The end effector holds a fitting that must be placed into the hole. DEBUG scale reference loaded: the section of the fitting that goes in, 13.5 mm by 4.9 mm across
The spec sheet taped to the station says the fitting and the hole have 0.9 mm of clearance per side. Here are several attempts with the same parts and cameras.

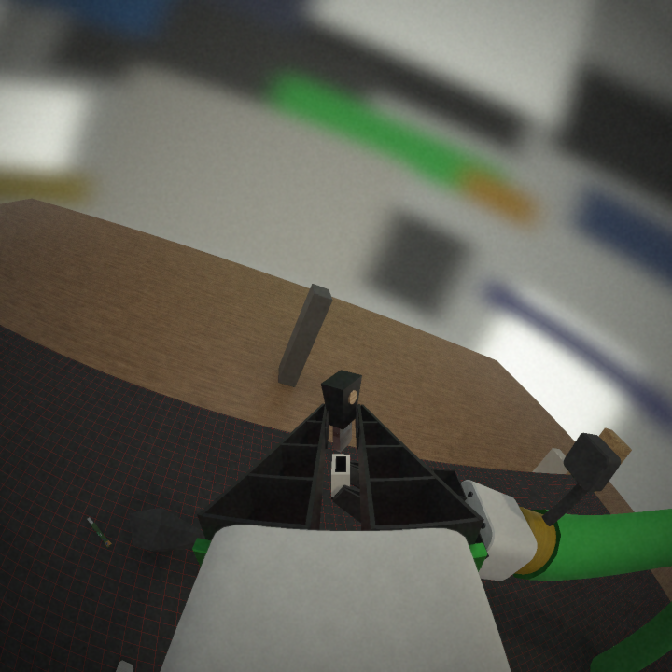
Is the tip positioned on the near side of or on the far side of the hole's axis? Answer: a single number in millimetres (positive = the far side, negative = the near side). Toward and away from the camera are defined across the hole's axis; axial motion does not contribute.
3.1

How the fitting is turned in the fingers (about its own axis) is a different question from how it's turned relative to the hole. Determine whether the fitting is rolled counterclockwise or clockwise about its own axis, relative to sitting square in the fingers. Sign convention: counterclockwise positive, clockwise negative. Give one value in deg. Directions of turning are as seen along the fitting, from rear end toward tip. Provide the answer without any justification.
-31

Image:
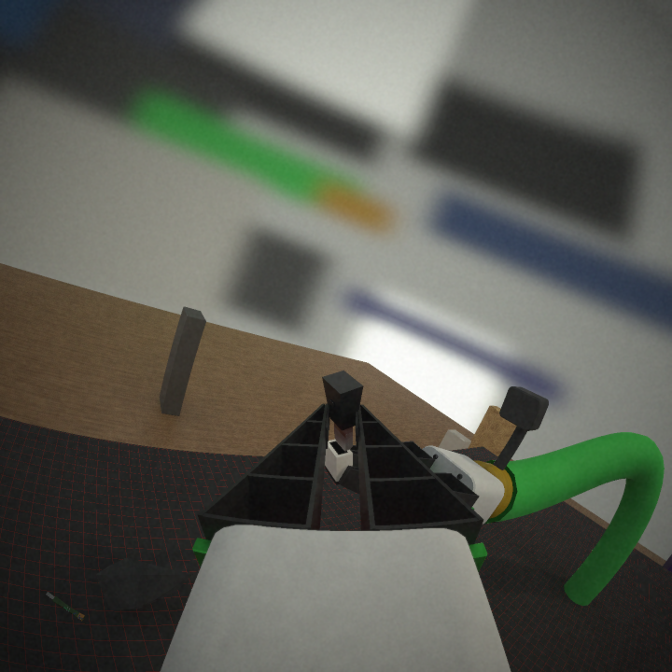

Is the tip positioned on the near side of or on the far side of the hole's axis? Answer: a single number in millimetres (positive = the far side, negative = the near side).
-7.6

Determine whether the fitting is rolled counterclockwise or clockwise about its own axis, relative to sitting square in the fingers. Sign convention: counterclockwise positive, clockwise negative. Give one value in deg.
32

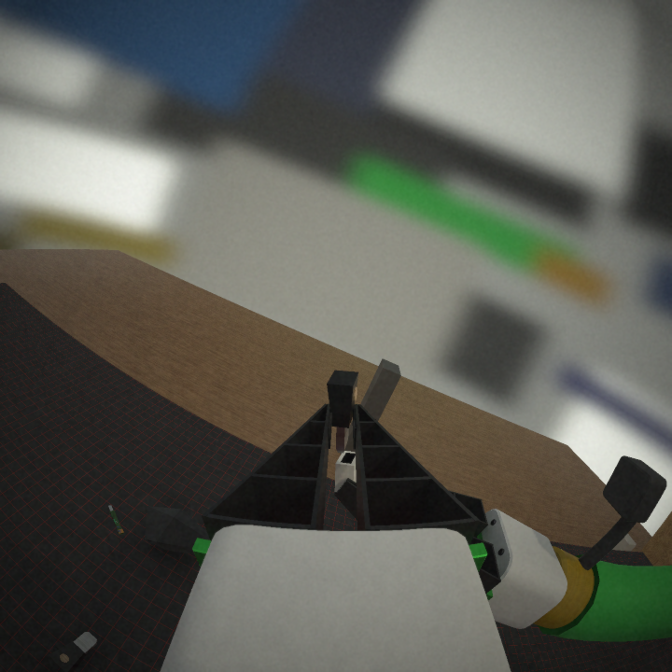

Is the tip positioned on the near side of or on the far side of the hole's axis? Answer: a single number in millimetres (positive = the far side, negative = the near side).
-0.6

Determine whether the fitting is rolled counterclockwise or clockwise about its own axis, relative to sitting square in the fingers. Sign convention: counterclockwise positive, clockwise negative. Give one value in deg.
-10

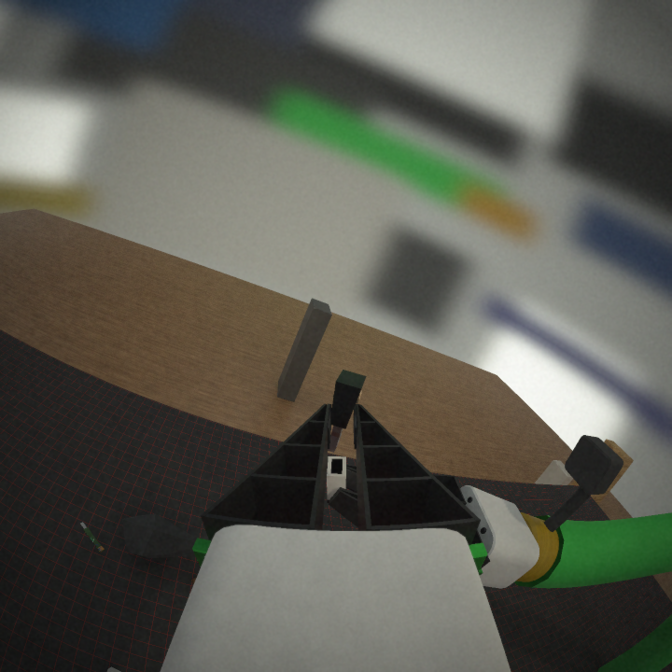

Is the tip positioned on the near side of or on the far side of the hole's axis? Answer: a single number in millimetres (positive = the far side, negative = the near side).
5.0

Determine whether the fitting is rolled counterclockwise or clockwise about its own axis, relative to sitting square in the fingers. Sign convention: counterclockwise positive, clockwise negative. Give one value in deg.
-11

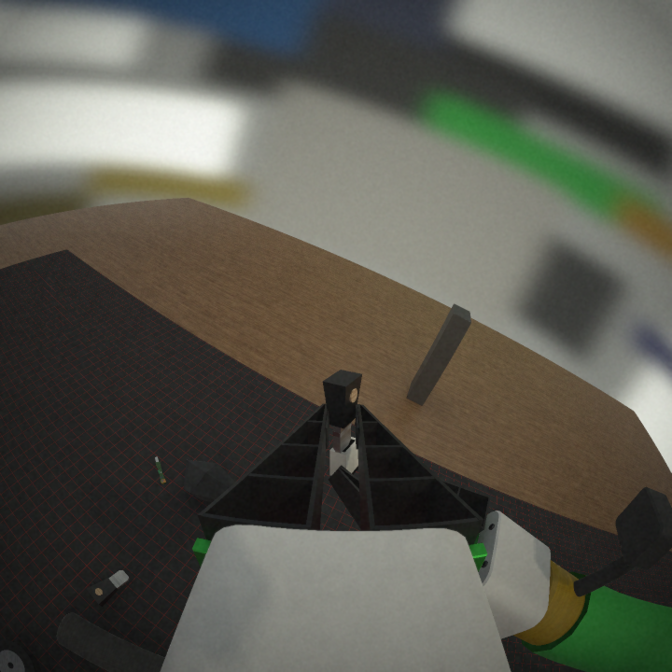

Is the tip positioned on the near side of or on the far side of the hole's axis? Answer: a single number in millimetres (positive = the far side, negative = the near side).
-4.6

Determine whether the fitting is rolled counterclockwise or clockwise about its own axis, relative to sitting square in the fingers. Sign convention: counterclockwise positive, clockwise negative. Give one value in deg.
-28

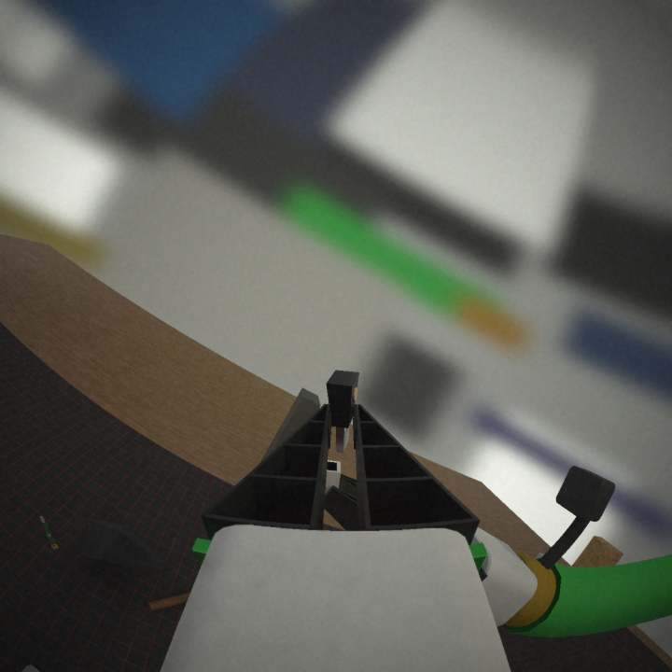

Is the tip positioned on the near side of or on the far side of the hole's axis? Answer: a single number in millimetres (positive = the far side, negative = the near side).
1.2

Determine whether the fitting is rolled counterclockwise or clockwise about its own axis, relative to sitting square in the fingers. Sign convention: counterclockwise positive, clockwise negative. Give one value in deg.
-13

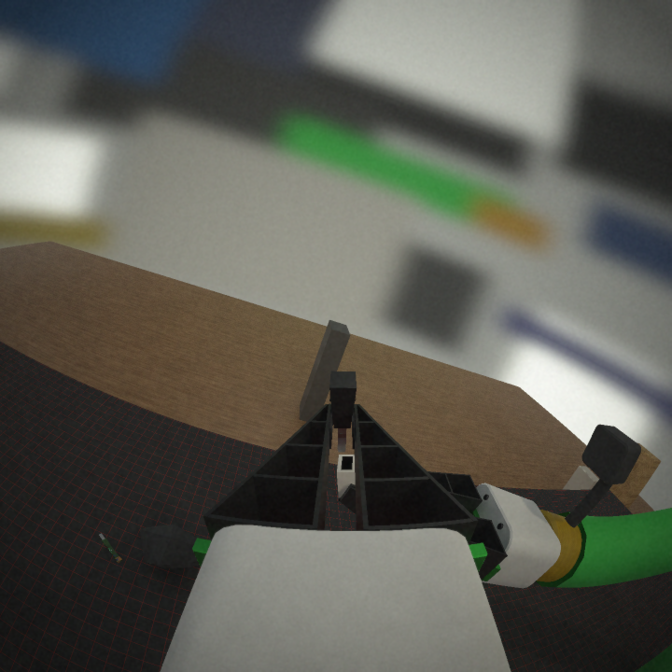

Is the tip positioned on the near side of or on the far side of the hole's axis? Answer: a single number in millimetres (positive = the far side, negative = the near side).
3.3

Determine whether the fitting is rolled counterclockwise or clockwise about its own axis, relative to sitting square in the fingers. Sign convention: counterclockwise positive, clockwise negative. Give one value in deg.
0

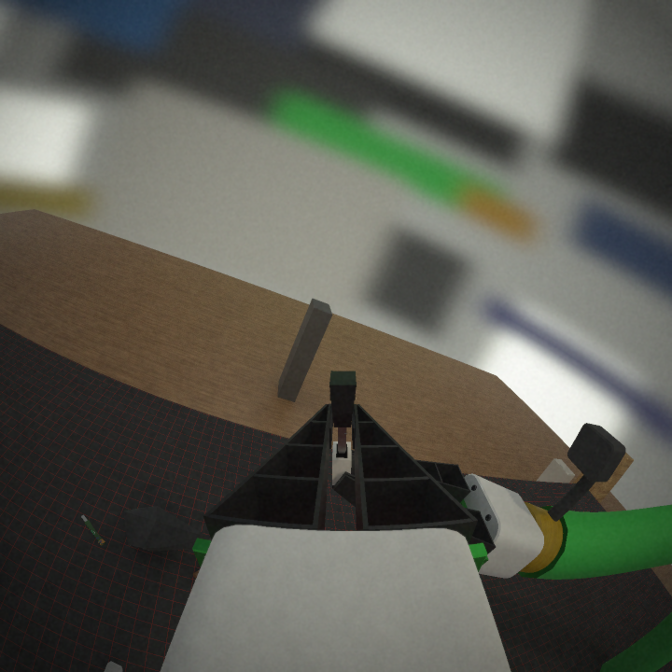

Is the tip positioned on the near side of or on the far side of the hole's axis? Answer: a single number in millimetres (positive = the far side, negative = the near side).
0.0

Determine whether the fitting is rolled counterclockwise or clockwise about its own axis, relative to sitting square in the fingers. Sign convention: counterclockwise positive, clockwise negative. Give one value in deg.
0
